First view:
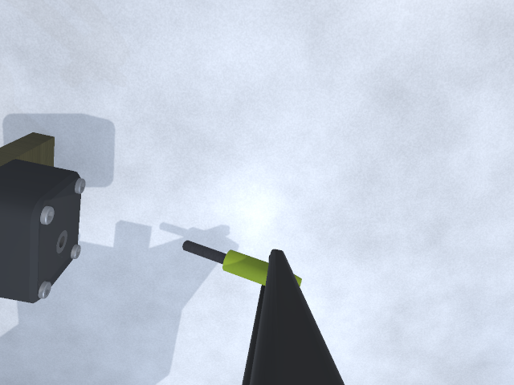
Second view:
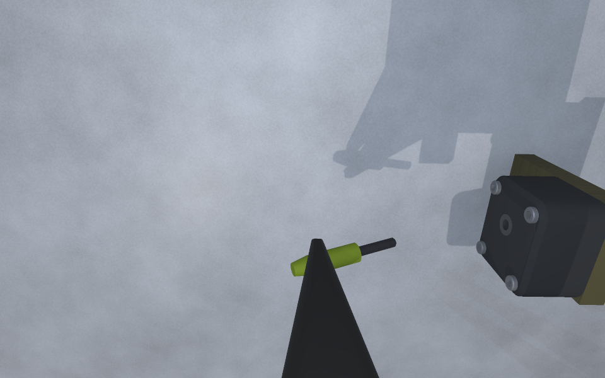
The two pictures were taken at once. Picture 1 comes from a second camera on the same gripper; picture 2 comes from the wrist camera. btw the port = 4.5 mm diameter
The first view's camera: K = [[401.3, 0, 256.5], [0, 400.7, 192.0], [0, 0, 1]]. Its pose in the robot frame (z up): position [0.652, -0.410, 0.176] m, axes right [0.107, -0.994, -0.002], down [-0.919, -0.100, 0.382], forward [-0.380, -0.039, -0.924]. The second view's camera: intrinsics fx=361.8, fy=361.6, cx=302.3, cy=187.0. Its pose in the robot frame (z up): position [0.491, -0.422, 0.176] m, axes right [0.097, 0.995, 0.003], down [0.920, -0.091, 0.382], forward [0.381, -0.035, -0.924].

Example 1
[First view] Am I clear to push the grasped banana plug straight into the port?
Not yet. Swing the grasped banana plug's rear end 8.2 degrees up in the image and 20.3 degrees away from the camera, pivoting on its tip. Shift the grasped banana plug 8 mm down in the image and 5 mm away from the camera. Then slide it straight in.
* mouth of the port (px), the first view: (61, 241)
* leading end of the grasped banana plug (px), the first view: (184, 244)
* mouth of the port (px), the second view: (505, 224)
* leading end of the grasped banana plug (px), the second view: (394, 241)
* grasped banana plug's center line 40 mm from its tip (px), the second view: (306, 266)
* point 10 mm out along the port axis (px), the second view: (481, 224)
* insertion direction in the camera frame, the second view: [1.00, 0.02, 0.01]
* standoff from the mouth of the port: 45 mm
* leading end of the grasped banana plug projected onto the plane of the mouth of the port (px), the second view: (500, 243)
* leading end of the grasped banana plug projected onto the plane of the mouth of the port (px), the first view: (63, 220)
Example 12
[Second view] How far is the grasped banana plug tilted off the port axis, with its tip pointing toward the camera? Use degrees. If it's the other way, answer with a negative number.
-17.2
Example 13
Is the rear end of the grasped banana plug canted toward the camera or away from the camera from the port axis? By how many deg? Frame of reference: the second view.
toward, 17.2 degrees
